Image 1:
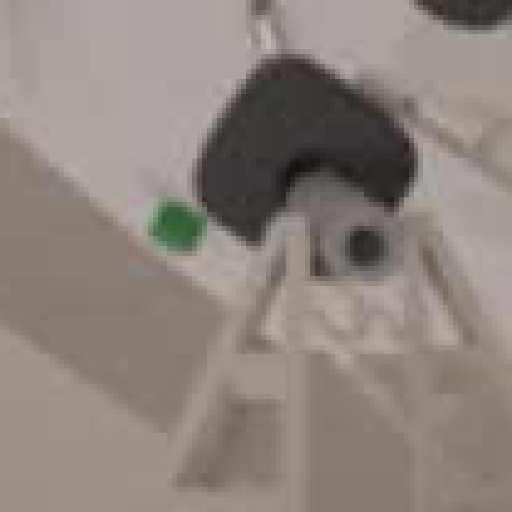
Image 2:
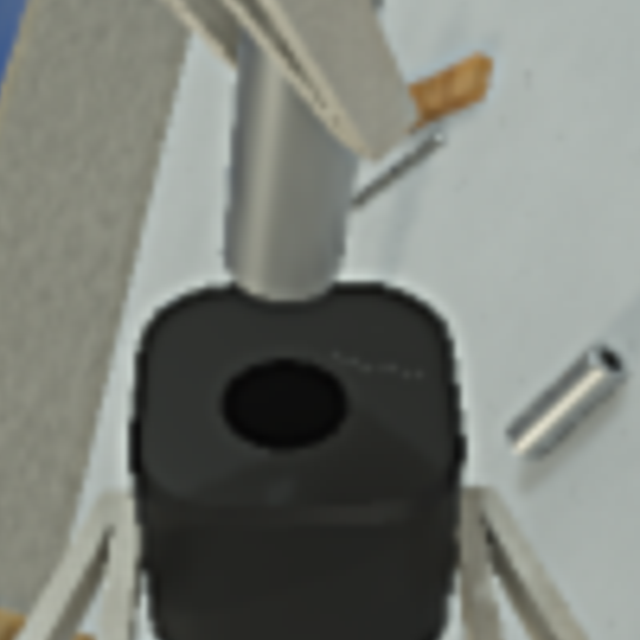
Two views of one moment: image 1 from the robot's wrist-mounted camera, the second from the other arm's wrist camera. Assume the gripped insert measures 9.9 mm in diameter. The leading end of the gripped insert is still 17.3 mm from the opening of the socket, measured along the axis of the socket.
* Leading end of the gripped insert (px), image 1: [320, 207]
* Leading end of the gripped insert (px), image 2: [282, 255]
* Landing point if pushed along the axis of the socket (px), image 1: [314, 186]
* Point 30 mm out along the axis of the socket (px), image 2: [278, 130]
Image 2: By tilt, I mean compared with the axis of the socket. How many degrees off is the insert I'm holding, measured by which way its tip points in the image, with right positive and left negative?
-5°
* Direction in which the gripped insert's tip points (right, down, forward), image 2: [-0.09, 0.77, 0.63]
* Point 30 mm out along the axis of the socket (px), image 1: [325, 226]
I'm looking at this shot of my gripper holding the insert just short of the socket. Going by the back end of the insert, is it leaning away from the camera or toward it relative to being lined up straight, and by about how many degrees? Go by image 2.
Toward the camera, 7°
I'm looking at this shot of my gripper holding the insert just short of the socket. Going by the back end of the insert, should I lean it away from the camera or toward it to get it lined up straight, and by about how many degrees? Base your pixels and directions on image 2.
Away from the camera, 7°
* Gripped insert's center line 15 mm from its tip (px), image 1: [343, 227]
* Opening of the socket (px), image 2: [284, 403]
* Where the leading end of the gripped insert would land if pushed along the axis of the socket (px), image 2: [285, 402]
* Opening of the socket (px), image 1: [314, 187]
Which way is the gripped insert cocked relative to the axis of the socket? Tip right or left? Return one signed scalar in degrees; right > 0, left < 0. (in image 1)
-9
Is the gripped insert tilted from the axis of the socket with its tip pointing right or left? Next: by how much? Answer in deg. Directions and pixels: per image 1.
9° left
